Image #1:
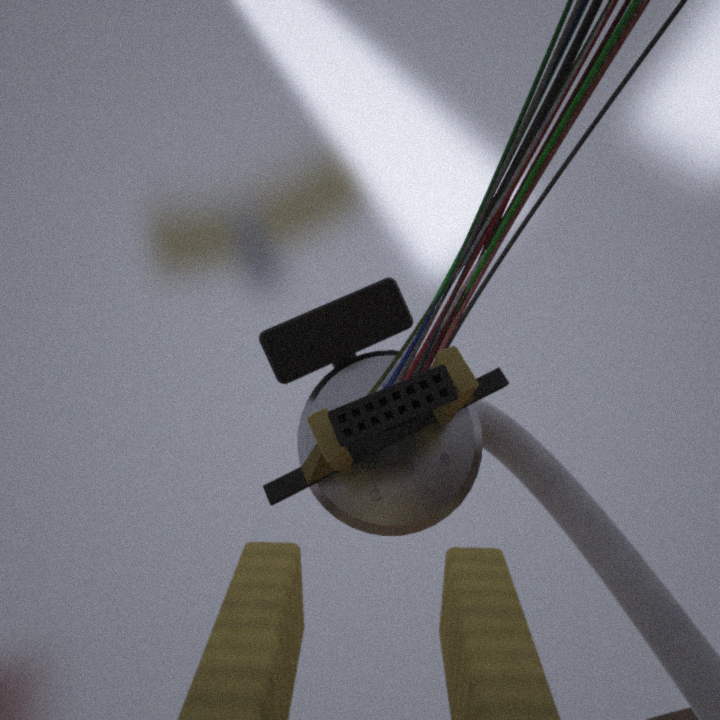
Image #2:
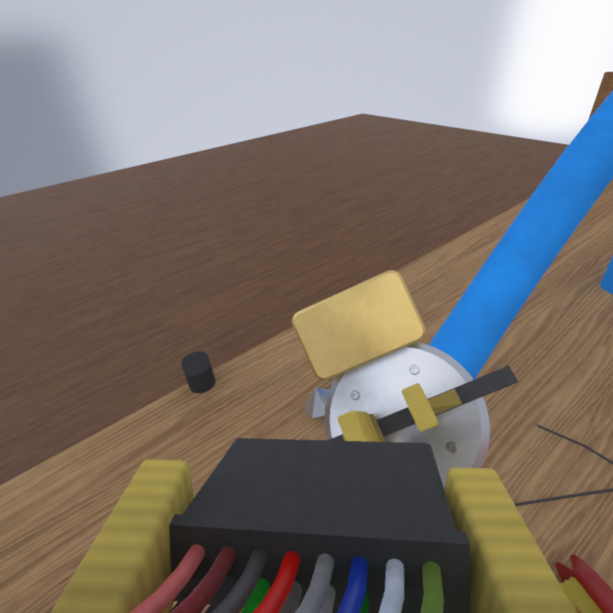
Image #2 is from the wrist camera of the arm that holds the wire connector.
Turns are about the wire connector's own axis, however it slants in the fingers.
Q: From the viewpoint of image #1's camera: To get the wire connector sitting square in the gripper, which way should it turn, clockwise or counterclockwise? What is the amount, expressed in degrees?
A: Counterclockwise, 4 degrees
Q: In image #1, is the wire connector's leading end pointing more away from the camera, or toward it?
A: Toward
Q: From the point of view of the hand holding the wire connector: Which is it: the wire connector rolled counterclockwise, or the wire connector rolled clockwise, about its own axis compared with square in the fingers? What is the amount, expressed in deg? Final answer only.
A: Counterclockwise, 4 degrees
